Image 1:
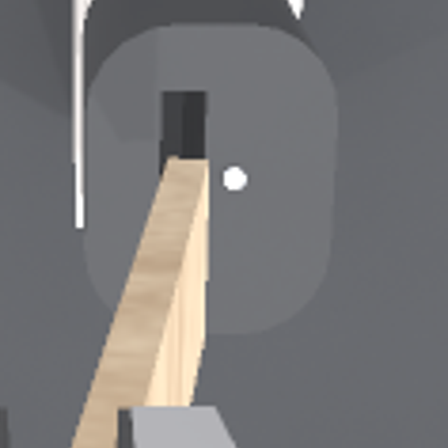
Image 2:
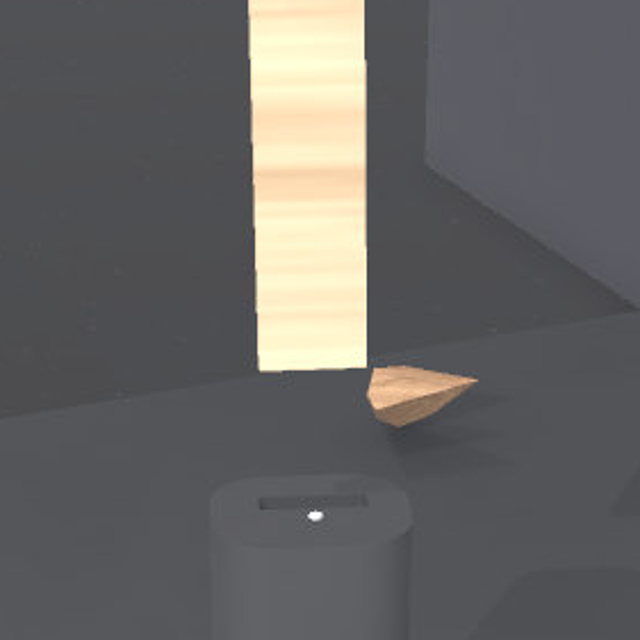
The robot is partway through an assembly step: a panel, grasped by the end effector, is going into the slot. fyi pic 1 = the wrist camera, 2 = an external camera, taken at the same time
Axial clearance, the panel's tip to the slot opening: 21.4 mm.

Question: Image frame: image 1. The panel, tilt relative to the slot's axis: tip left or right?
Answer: Right
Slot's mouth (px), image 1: (181, 178)
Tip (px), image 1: (186, 249)
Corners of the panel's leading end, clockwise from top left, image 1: (168, 157), (209, 159), (204, 337), (164, 335)
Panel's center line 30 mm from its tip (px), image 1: (151, 383)
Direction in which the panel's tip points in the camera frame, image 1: [0.14, -0.39, 0.91]
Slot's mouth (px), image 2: (313, 502)
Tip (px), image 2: (312, 367)
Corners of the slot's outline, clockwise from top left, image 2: (257, 497), (365, 493), (368, 506), (259, 510)
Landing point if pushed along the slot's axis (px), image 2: (312, 499)
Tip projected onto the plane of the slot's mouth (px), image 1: (173, 178)
